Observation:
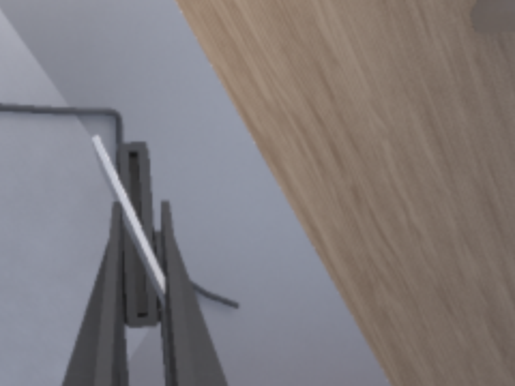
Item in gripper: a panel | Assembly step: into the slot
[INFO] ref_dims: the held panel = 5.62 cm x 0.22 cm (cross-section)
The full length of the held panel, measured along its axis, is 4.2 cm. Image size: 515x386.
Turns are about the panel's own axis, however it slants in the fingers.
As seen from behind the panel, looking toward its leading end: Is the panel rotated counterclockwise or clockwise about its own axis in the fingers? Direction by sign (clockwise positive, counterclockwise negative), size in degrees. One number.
-25
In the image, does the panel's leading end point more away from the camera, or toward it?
away
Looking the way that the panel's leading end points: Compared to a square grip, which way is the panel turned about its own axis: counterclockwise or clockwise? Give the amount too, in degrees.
counterclockwise, 25 degrees
